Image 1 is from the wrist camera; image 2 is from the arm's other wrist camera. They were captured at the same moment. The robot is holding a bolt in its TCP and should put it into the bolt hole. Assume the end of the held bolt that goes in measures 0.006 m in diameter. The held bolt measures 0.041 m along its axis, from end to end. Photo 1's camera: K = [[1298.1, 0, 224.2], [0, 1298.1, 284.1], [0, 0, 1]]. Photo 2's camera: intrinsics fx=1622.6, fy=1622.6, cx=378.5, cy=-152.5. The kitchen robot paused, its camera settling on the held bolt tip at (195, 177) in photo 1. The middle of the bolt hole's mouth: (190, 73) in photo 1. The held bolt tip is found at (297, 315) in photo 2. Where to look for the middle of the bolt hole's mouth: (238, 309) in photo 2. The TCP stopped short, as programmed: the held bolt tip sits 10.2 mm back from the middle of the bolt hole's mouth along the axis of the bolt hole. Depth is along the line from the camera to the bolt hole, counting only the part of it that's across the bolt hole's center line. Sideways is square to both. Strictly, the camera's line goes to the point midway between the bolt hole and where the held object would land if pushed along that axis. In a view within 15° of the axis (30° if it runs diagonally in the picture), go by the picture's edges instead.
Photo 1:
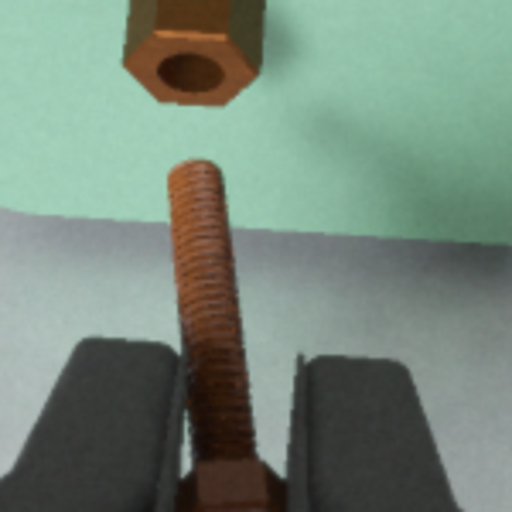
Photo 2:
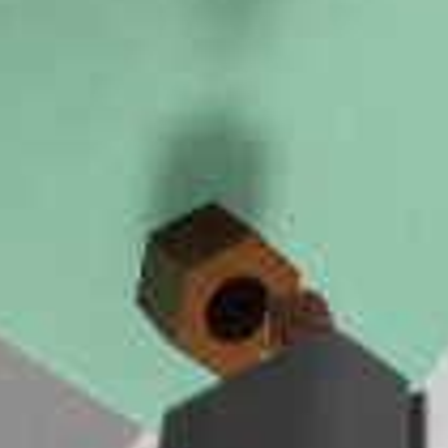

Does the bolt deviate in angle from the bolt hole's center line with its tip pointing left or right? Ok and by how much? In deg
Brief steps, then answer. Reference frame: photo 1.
Tip at (195, 177)
30 mm back along its center line: (220, 423)
If it were straight, that would be at (171, 458)
The difference has a component of 44.6 px right
At about 11.21 px/mm, that's 44.6 / 11.21 = 4.0 mm
Its tail end leans asin(4.0 / 30) = 8° that way, so its tip points left
Final answer: Left, 8 degrees
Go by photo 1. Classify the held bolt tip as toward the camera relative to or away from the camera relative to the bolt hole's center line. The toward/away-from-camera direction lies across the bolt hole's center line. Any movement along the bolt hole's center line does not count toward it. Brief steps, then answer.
Photo 1: tip at (195, 177), bolt hole at (190, 73)
Photo 2: tip at (297, 315), bolt hole at (238, 309)
Let g be the gap along the axis, d the offset away from photo 1's camera, and s the offset to the right in photo 1
s ≈ 1.3 mm
In photo 1 it looks 10.3 mm out along the axis: 0.82 g + 0.58 d = 10.3
In photo 2 it looks 3.4 mm across the axis (right is positive): 0.99 d - 0.11 s = 3.4
Solving: g = 10.0 mm, d = 3.6 mm
Final answer: Away
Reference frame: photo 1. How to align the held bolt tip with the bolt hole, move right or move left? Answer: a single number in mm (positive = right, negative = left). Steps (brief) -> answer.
Tip at (195, 177), bolt hole at (190, 73)
Gap along the axis ≈ 10.2 mm
Pushed straight in, it lands at (202, 94)
Its miss has a component of 12.8 px right
Scale that way ≈ 9.63 px/mm
Offset = 12.8 / 9.63 = 1.3 mm
Final answer: -1.3
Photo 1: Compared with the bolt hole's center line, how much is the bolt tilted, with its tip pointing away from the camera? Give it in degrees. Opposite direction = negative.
14
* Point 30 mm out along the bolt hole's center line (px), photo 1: (167, 340)
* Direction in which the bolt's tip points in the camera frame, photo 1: [-0.09, -0.76, 0.64]
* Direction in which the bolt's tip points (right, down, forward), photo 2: [-0.21, -0.24, 0.95]
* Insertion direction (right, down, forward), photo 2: [-0.46, -0.15, 0.87]
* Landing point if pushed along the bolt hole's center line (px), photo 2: (253, 272)
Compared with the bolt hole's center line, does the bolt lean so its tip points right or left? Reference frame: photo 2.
Right
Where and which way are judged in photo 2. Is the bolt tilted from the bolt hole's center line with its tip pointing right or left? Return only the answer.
Right
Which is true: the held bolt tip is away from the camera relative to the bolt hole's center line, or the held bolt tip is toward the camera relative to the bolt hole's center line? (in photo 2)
Toward
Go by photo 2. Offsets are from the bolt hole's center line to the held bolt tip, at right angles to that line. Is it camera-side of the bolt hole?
Yes.
